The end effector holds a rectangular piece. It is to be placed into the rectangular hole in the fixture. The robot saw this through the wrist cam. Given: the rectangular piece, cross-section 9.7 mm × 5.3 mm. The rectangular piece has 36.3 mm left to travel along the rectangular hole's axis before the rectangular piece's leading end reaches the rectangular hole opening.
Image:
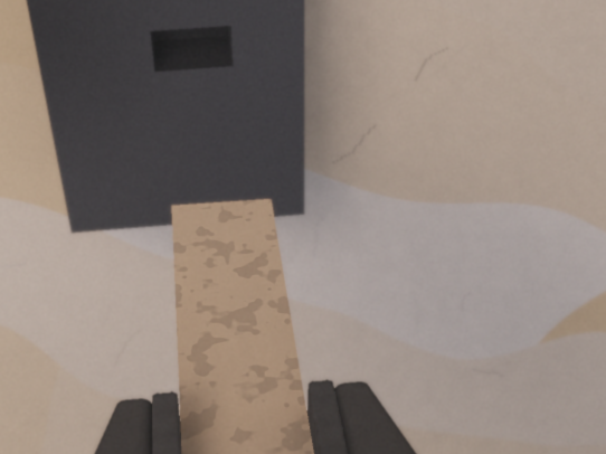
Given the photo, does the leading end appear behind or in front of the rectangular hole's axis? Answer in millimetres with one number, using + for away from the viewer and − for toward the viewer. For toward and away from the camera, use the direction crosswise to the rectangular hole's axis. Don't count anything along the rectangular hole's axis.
0

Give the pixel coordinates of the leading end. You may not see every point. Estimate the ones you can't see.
[222, 221]

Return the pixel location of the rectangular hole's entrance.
[192, 49]

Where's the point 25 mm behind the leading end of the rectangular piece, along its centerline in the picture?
[242, 414]

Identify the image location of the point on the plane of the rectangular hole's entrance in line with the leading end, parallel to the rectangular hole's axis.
[204, 45]
